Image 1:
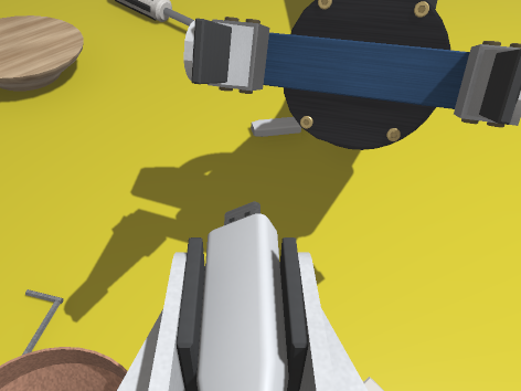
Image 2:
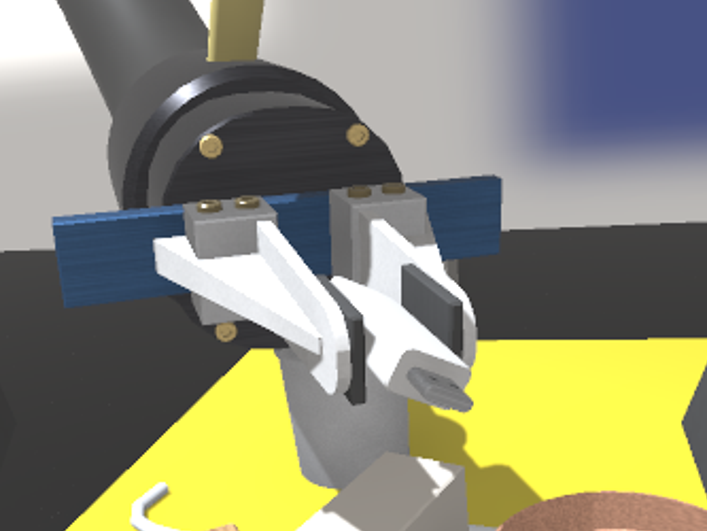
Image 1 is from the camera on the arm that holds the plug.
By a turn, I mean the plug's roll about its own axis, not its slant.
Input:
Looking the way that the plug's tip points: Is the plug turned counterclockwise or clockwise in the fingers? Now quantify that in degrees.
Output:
counterclockwise, 28°

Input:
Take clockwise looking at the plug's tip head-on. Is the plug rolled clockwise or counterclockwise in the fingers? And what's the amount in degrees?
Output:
clockwise, 28°
